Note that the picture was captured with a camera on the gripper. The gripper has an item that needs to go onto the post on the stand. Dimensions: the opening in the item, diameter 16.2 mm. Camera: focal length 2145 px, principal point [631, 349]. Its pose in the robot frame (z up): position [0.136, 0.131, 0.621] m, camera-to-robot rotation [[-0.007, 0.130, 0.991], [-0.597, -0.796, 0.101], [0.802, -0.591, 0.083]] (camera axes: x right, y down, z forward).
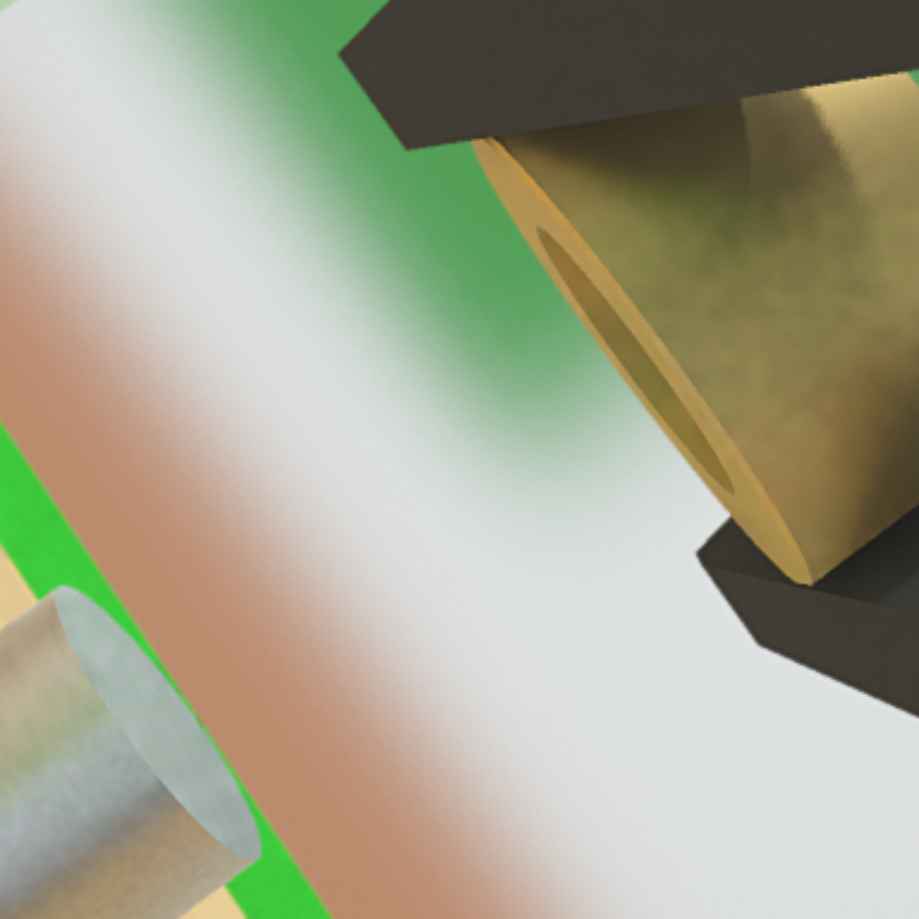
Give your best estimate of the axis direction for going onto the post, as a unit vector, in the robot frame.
[0.00, 0.00, -1.00]

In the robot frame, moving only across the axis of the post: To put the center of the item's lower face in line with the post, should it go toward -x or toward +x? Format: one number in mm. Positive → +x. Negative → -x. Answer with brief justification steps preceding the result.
Move toward the bottom of the picture ≈ 0.4 mm, along [0.09, -1.00, 0.00]
Move further from the camera ≈ -1.3 mm, along [1.00, 0.09, 0.00]
x: 0.4 × 0.09 + -1.3 × 1.0 = -1.3 mm
Answer: -1.3

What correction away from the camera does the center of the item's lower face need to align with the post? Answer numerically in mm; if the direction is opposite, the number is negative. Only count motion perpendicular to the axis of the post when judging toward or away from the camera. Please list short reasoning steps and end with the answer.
Leading end at [634, 361], post at [160, 721]
Gap along the axis ≈ 28.0 mm
Pushed straight on, it lands at [159, 711]
Its miss has a component of 5.3 px further from the camera
Scale that way ≈ 4.14 px/mm
Offset = 5.3 / 4.14 = 1.3 mm
Answer: -1.3

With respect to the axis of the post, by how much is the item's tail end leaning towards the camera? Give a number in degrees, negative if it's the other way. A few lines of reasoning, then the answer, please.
Leading end at [634, 361]
10 mm back along its center line: [799, 239]
If it were straight, that would be at [799, 239]
The difference has a component of 0.0 px nearer to the camera
At about 3.61 px/mm, that's 0.0 / 3.61 = 0.0 mm
Its tail end leans asin(0.0 / 10) = 0° that way
Answer: 0

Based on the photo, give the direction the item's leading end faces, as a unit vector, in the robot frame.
[0.00, 0.00, -1.00]
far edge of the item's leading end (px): [618, 373]
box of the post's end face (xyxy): [54, 586, 260, 860]
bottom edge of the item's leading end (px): [801, 588]
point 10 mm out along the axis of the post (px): [334, 593]
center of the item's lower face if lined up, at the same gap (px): [641, 366]
